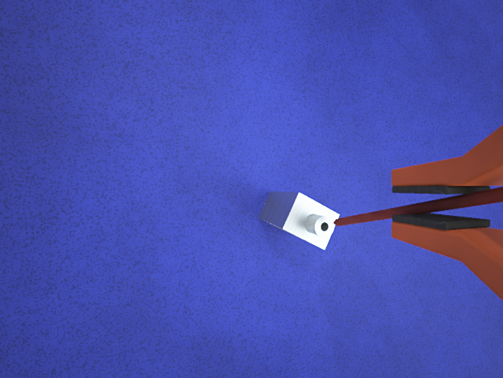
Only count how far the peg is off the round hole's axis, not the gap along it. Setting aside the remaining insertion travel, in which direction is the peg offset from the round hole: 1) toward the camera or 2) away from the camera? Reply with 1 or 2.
2

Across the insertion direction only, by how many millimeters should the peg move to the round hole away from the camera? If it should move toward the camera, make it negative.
-2.1 mm

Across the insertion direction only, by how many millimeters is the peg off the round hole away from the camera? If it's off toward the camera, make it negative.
+2.1 mm

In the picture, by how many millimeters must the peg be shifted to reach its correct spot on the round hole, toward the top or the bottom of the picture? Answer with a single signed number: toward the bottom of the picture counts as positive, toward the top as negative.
+3.5 mm

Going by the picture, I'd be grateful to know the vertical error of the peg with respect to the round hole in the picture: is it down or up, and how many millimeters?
Up, 3.5 mm

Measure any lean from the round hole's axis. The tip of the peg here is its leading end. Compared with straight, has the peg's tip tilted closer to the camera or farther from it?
Closer to the camera.

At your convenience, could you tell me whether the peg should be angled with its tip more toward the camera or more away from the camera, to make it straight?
Away

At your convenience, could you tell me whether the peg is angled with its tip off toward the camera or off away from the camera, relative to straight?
Toward

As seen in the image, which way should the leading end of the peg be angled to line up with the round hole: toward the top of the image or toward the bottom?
top

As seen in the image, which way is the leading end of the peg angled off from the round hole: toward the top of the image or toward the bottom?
bottom

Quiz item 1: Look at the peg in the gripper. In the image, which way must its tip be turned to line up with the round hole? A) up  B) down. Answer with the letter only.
A
